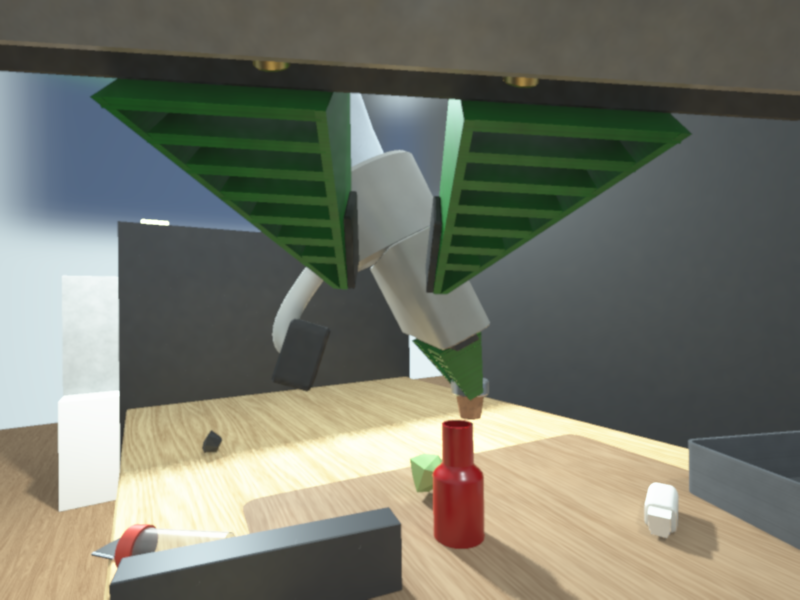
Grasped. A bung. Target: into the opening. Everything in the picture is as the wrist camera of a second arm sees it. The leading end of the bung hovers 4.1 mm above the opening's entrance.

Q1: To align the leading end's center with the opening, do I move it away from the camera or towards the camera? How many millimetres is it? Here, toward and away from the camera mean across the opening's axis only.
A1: Hard to tell from this view: probably between 10.0 mm towards and 1.0 mm away. A closer look or another angle would help.

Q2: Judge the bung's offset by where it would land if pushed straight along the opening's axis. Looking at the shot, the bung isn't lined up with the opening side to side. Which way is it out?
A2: Right
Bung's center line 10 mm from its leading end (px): (470,402)
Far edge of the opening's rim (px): (457,420)
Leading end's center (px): (470,417)
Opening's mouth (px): (457,423)
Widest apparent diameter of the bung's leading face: 21 px
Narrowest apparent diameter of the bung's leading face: 5 px
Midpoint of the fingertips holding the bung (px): (468,391)
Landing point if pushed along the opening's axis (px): (470,422)
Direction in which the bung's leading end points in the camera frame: [0.01, 1.00, -0.01]
